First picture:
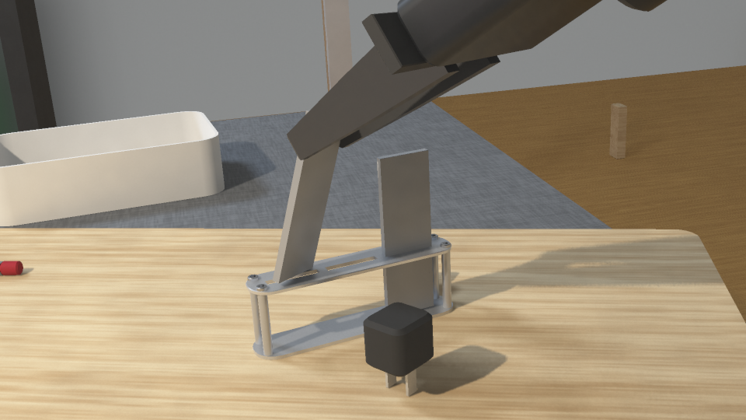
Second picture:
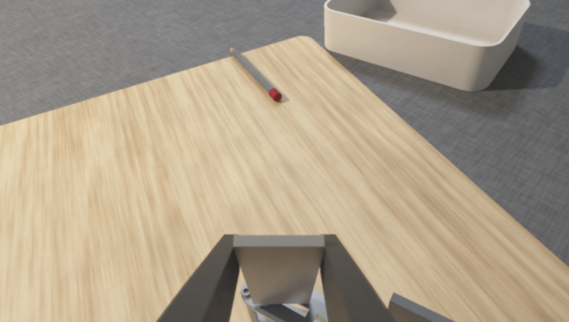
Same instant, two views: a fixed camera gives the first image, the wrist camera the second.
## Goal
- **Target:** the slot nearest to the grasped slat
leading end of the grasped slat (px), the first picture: (293, 274)
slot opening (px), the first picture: (292, 276)
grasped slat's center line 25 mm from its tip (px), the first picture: (301, 232)
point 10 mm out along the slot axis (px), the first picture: (290, 259)
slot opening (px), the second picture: (282, 299)
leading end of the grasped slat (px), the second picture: (281, 299)
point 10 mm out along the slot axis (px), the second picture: (281, 290)
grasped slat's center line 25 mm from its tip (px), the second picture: (280, 288)
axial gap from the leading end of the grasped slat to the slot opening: 1.9 mm
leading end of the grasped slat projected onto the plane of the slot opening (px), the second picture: (281, 301)
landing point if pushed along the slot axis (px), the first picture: (293, 277)
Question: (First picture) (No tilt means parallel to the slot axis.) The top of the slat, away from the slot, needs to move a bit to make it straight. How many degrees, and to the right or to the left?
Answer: 15° to the left
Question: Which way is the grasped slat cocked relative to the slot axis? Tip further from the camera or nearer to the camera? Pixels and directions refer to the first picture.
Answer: further
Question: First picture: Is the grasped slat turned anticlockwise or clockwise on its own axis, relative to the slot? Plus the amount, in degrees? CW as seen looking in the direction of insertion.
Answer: 31° anticlockwise
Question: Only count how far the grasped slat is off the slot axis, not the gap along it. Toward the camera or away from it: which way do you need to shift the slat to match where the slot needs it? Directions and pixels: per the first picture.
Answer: Away
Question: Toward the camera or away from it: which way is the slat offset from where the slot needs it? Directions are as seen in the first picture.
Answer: Toward
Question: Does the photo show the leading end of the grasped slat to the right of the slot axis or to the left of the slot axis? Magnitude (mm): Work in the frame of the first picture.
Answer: 0.3 mm right
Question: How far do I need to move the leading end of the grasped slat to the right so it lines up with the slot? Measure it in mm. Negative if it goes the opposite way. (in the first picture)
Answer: -0.3
